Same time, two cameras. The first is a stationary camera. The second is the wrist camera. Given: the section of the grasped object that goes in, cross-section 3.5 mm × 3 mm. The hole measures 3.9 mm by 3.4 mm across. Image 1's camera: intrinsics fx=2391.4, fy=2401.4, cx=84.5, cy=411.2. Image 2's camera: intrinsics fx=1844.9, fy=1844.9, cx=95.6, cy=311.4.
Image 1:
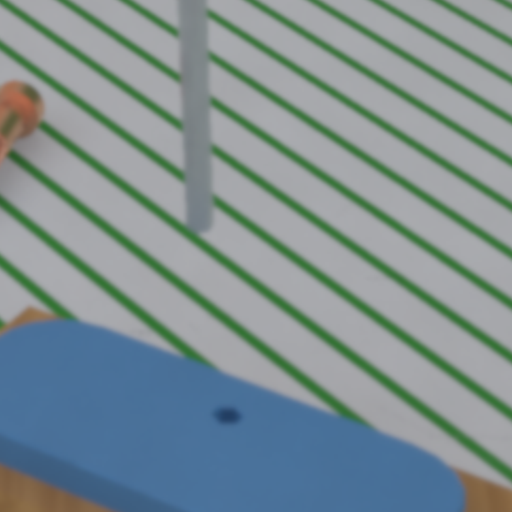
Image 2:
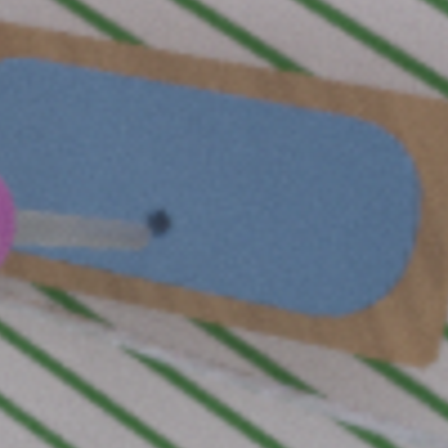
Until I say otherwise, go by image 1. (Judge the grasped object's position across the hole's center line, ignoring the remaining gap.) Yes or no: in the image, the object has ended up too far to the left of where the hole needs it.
Yes
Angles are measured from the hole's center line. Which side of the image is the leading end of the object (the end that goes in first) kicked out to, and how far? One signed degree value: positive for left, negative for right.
-4°
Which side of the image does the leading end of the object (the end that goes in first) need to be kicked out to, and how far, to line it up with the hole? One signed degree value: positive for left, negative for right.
4°
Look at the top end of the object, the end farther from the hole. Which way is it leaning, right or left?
Left
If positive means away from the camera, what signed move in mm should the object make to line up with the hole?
-3 mm
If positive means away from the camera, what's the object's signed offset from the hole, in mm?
+3 mm
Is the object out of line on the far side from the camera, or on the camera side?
On the far side from the camera, 3 mm.
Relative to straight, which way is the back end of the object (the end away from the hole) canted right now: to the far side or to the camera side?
Camera side
